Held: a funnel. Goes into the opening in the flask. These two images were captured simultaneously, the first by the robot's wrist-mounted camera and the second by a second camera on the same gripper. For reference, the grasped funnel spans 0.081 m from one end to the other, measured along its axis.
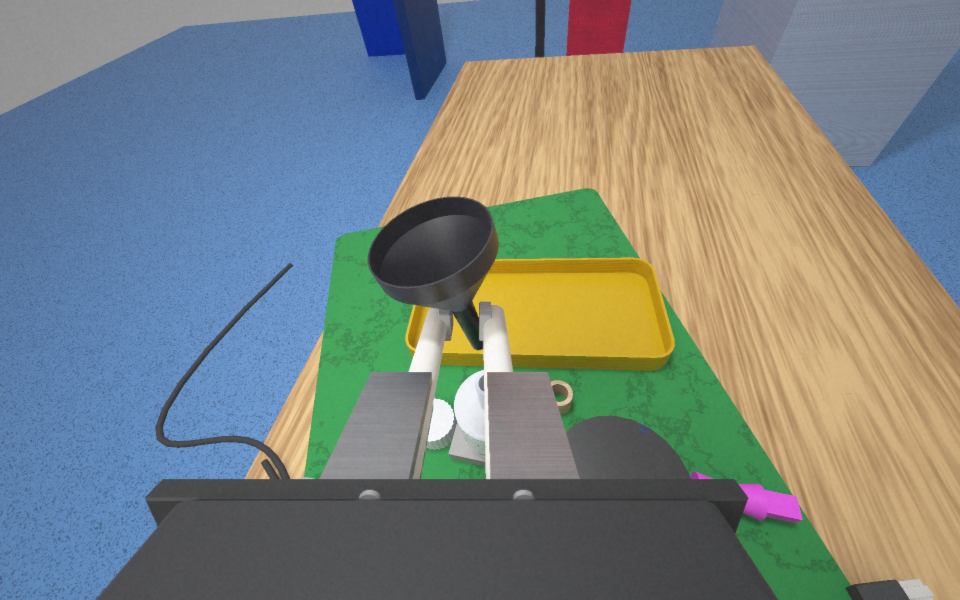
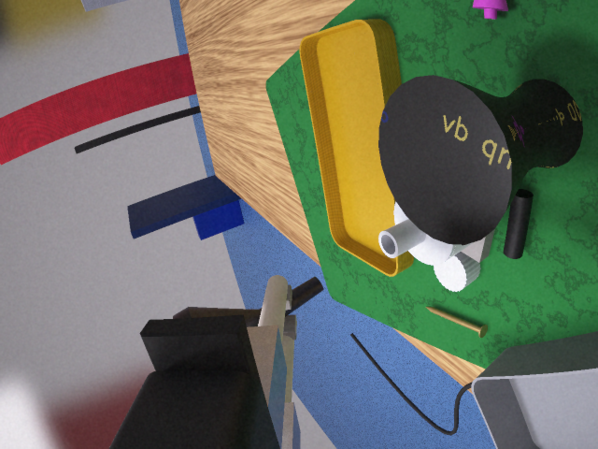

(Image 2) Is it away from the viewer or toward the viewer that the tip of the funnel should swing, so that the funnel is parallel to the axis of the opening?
Away
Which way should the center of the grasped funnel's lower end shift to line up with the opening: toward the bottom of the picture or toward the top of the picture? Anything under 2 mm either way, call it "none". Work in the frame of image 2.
Up
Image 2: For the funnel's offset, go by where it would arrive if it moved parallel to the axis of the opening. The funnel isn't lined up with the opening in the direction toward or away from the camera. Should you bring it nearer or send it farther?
Farther
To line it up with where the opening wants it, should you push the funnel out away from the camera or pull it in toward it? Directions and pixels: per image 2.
Push out
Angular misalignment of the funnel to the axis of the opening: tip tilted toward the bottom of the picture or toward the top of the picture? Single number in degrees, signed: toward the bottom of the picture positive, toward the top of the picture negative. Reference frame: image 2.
-7
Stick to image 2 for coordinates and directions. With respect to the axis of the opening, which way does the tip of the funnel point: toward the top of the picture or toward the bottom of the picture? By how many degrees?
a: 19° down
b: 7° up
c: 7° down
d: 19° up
b
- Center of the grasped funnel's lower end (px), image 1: (479, 343)
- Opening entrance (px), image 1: (488, 382)
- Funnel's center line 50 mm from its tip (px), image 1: (452, 286)
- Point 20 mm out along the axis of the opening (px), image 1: (485, 368)
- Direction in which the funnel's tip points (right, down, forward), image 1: [0.26, 0.62, 0.74]
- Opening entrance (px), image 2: (388, 244)
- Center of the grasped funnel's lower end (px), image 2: (318, 283)
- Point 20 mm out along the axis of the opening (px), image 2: (365, 256)
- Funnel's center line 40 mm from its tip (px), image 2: (261, 320)
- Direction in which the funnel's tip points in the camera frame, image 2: [0.82, -0.48, 0.31]
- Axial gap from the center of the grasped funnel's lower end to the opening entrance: 58.6 mm
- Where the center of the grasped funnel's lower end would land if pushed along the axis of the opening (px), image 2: (392, 246)
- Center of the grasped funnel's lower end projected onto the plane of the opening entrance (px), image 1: (488, 389)
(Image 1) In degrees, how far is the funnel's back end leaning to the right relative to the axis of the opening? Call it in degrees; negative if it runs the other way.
-9
